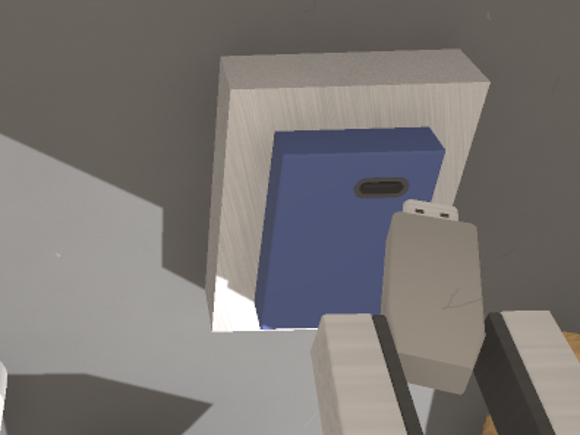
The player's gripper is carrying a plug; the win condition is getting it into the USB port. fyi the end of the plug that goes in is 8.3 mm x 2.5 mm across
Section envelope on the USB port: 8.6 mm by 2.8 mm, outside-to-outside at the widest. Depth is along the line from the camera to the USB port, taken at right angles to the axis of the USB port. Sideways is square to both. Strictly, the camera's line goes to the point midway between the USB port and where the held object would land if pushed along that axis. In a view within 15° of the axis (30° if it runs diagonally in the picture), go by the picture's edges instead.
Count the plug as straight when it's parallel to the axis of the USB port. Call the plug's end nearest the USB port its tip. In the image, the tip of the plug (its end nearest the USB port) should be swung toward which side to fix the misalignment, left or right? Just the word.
left
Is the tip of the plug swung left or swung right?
It's swung right.
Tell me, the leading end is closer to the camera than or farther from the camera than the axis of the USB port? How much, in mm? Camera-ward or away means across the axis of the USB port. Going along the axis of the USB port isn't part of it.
9.8 mm closer
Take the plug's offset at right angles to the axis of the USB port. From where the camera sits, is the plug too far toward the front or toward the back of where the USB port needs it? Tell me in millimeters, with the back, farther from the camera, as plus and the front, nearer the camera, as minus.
-9.8 mm
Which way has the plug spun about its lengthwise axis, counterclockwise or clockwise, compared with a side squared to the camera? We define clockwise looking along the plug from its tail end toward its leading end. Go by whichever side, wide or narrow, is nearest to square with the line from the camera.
Clockwise
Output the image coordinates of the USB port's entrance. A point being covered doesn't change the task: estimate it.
(381, 187)
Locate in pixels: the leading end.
(430, 208)
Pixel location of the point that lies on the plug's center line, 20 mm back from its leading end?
(429, 286)
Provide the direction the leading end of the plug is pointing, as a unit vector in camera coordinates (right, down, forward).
[0.33, -0.57, 0.75]
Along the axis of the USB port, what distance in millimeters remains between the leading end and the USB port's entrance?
22.3 mm
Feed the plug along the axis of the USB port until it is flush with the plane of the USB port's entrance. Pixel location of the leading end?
(388, 138)
